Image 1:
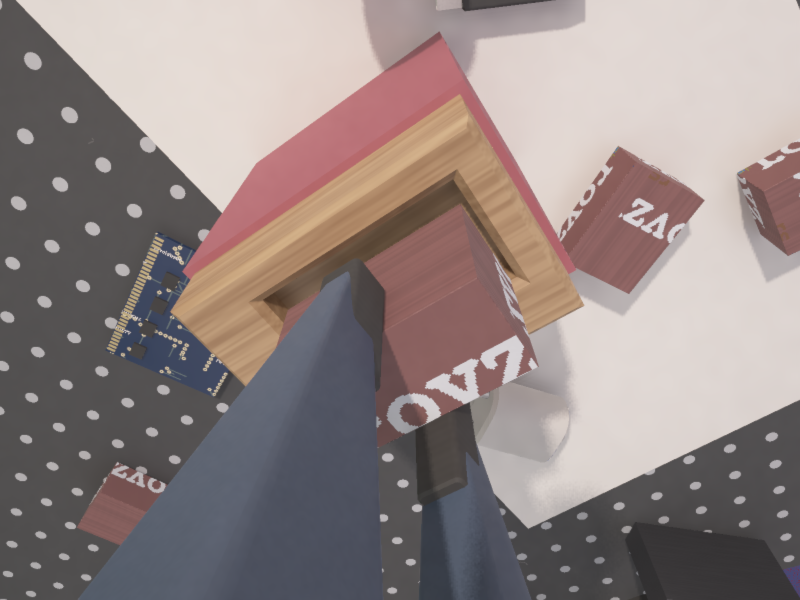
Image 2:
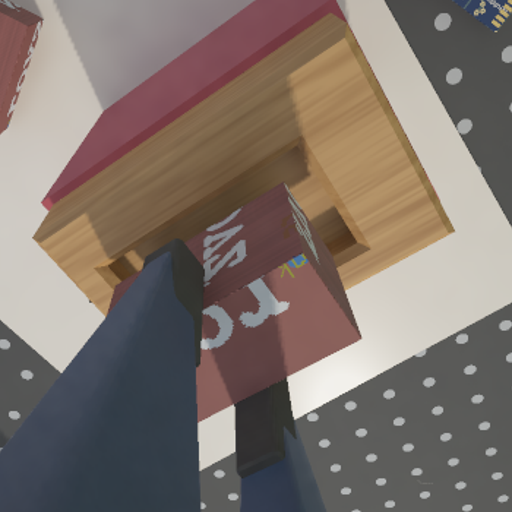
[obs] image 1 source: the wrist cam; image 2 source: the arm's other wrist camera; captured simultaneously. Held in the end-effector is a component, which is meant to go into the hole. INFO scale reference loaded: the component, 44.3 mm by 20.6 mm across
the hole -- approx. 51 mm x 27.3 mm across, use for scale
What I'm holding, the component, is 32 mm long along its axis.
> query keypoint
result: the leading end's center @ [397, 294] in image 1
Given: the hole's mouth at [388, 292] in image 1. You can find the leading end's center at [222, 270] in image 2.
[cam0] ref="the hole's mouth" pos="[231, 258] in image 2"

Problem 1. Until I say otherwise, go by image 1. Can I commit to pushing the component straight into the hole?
Yes. It's lined up and straight, so push it straight in.

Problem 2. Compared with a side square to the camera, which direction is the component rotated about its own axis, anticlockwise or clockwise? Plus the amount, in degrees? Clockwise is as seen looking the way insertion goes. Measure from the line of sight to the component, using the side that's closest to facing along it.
35° anticlockwise
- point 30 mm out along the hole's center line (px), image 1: [385, 374]
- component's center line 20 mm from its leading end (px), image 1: [396, 346]
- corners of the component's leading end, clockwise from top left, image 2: [115, 285], [283, 181], [331, 254], [169, 346]
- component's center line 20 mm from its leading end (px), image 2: [222, 320]
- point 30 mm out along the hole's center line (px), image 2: [234, 335]
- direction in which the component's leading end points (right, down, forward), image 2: [0.00, -0.50, 0.87]
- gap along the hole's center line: 3.1 mm
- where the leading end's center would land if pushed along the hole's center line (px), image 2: [222, 263]
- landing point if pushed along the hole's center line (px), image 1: [397, 287]

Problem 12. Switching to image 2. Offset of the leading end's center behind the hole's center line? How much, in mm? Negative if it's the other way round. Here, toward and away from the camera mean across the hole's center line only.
1.3
